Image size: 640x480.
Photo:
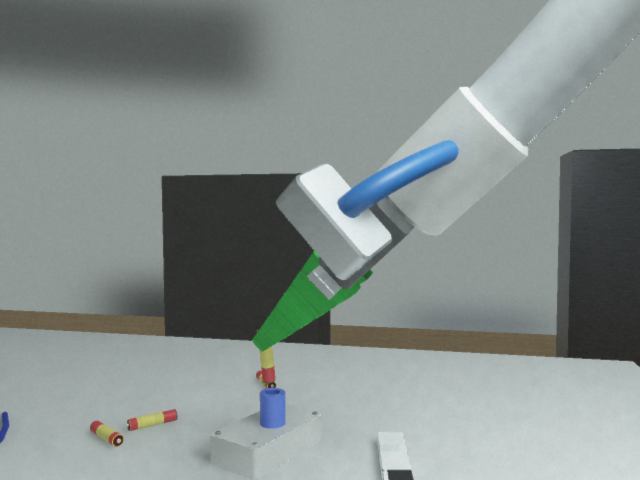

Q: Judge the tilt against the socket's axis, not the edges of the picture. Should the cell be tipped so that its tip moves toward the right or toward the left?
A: Its tip should move toward the left.
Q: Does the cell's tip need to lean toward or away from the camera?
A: It needs to lean toward the camera.
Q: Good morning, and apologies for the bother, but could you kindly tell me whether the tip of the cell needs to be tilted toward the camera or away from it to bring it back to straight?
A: Toward
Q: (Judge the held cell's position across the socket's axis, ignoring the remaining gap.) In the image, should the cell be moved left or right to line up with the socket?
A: Right
